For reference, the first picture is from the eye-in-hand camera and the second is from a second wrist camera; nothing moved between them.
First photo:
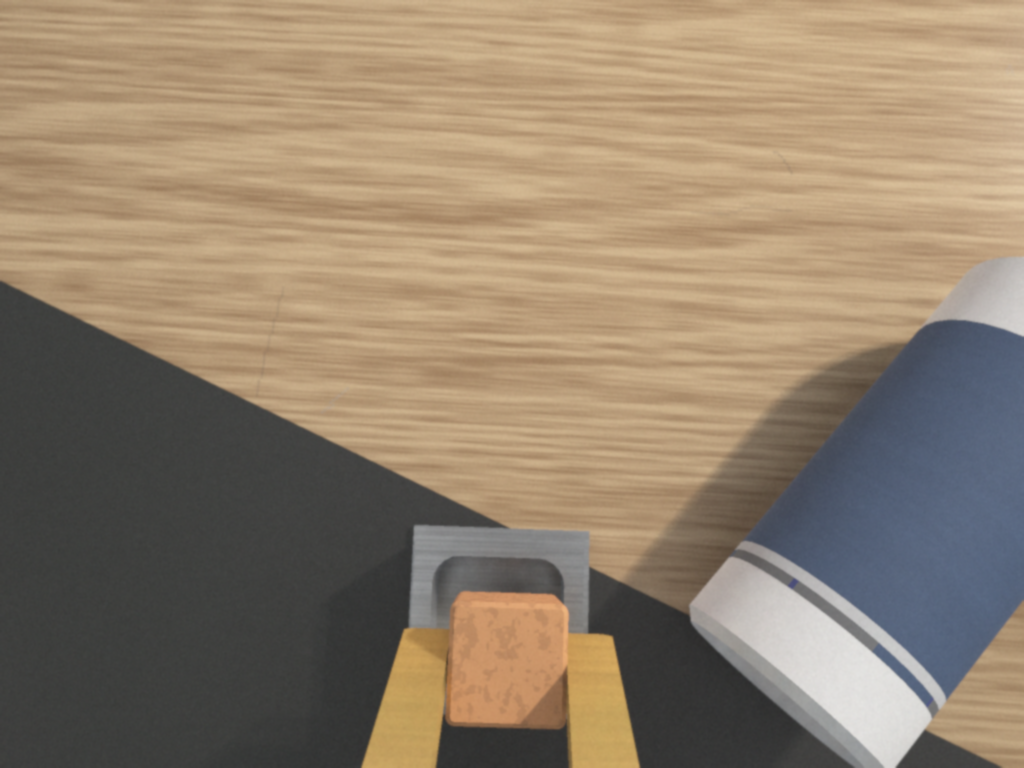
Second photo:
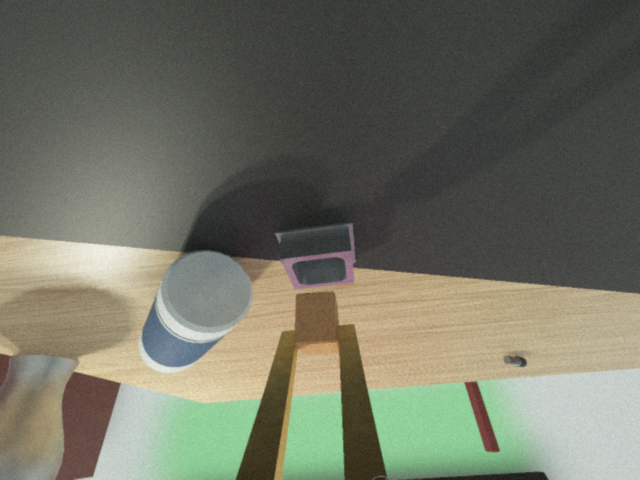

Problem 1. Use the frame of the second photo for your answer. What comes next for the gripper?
It's lined up and straight, so slide it straight in.
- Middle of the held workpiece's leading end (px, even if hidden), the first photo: (505, 645)
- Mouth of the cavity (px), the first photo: (496, 625)
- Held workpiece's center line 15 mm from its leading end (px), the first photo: (506, 658)
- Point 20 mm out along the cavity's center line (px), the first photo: (493, 637)
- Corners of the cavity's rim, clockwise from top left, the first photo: (433, 554), (564, 559), (561, 697), (426, 692)
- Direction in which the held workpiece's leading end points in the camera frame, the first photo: [-0.02, 0.18, 0.98]
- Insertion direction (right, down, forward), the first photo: [0.01, 0.19, 0.98]
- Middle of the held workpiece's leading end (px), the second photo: (317, 299)
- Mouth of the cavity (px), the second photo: (320, 272)
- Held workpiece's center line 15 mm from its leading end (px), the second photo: (318, 333)
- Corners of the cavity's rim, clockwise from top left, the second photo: (289, 262), (344, 255), (347, 280), (300, 285)
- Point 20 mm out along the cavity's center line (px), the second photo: (323, 311)
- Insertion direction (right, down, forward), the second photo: [-0.06, -0.82, 0.57]
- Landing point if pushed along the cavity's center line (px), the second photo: (315, 270)
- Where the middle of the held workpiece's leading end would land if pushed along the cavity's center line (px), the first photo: (506, 635)
